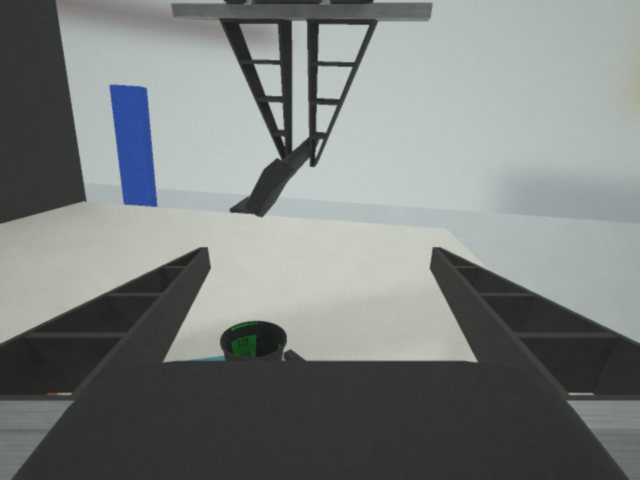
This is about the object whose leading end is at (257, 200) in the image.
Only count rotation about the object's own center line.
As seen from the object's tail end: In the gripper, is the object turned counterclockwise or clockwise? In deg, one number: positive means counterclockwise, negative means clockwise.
+30

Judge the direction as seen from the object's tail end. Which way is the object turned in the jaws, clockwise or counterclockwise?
counterclockwise

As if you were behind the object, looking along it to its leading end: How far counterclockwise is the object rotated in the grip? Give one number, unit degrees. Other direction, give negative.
+30
